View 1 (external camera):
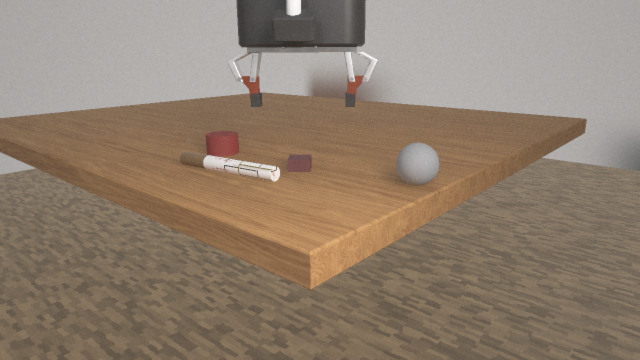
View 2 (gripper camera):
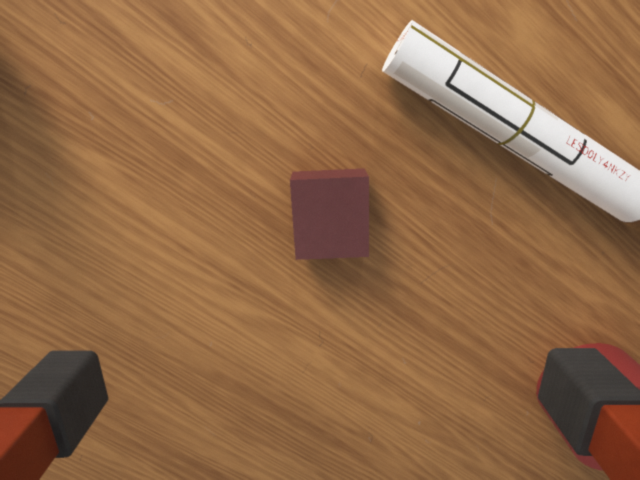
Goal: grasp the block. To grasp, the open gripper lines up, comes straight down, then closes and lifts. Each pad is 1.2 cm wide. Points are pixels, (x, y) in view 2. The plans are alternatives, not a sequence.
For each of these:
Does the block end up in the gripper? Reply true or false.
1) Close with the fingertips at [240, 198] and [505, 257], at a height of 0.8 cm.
true
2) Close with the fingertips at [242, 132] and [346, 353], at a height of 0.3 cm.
false
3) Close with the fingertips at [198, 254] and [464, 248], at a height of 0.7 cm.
true
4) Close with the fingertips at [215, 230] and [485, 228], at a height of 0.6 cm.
true
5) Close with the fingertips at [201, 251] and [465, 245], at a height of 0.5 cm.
true
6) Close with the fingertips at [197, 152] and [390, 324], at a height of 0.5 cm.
false
